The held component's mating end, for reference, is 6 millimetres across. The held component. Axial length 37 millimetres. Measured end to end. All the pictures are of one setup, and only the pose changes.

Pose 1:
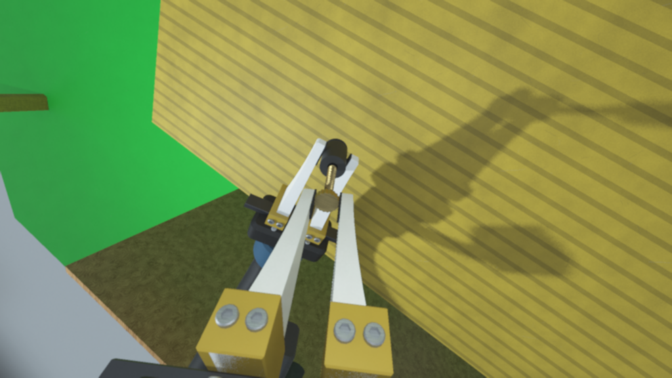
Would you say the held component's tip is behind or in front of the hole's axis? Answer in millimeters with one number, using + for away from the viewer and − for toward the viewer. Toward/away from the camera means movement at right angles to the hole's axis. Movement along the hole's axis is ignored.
0.0
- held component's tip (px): (332, 168)
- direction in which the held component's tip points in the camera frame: [0.08, -0.59, 0.80]

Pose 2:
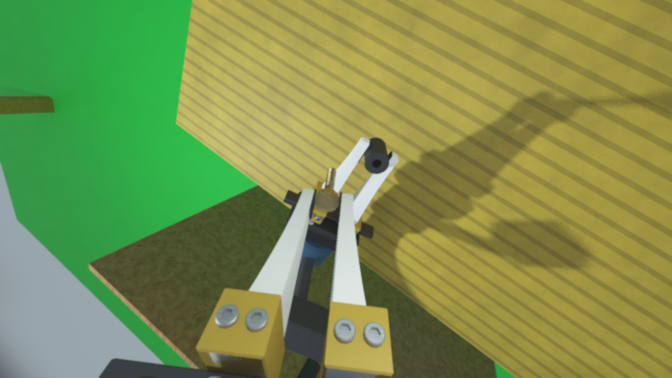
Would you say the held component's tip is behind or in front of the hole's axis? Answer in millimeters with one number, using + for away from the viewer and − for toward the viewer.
-4.5
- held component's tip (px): (332, 170)
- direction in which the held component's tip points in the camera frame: [0.07, -0.54, 0.84]
